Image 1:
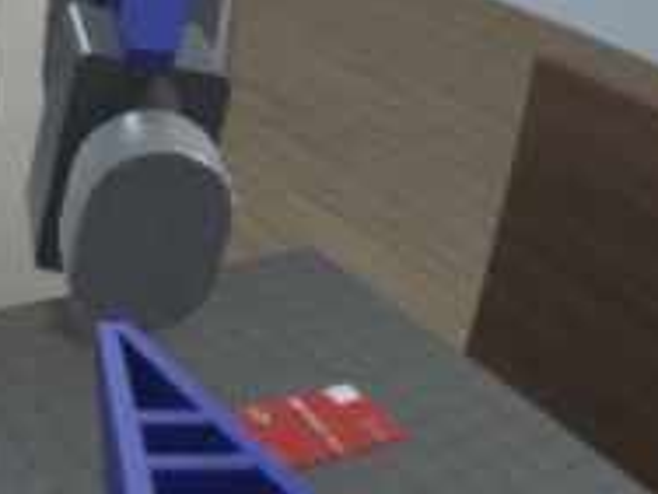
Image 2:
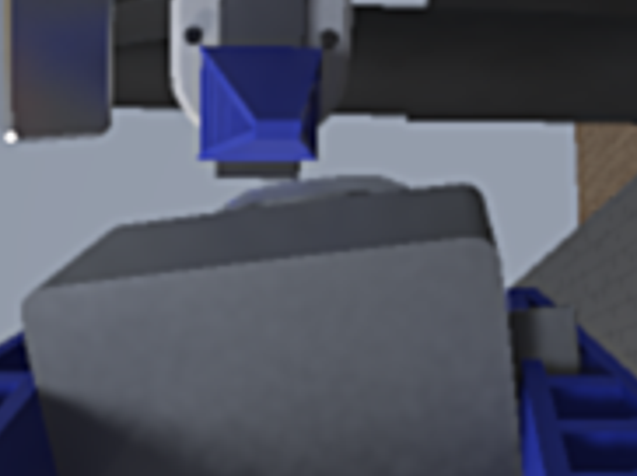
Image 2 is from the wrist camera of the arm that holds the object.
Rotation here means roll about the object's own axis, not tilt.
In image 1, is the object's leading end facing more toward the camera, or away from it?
toward
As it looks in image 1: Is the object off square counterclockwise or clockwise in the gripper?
clockwise
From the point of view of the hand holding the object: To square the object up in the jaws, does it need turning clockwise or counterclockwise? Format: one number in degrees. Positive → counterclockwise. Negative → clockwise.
-6.6
